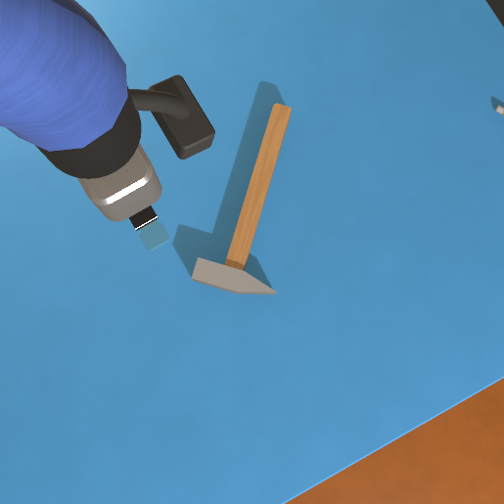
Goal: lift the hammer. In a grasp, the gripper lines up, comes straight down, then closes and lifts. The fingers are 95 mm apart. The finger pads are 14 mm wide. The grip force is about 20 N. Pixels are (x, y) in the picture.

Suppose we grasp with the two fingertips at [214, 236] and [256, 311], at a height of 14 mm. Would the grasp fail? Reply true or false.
false
